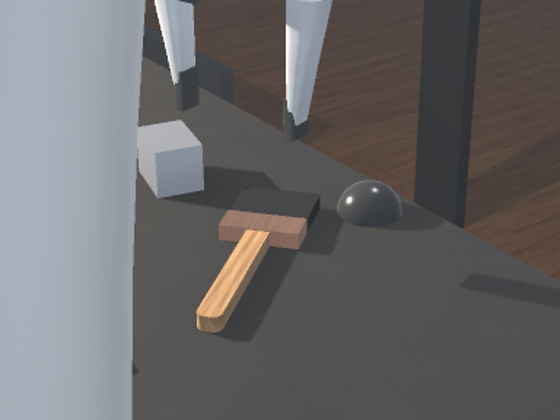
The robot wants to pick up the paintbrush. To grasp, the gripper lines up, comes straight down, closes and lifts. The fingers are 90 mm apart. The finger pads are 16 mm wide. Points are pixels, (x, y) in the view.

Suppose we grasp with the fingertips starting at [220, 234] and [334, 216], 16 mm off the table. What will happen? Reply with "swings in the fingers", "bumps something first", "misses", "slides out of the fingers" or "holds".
misses
